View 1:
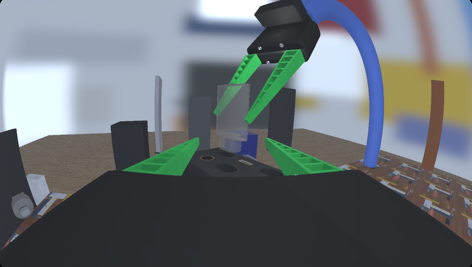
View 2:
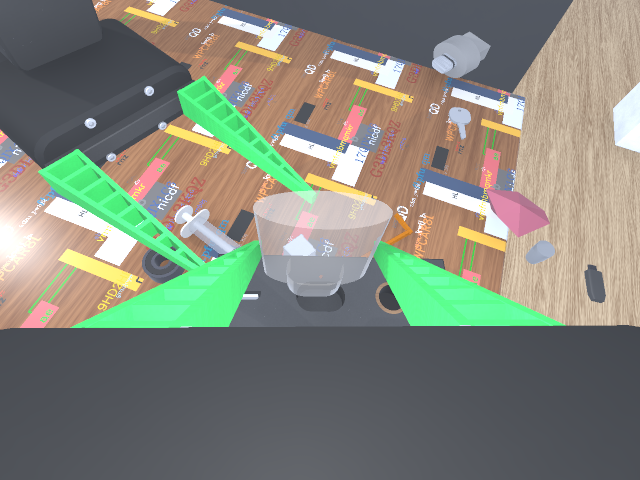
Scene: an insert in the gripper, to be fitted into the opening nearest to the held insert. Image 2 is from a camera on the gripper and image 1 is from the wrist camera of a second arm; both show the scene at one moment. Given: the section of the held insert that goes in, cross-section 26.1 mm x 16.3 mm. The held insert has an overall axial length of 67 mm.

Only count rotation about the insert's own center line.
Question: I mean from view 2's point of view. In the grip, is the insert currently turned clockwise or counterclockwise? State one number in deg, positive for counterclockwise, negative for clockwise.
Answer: 0
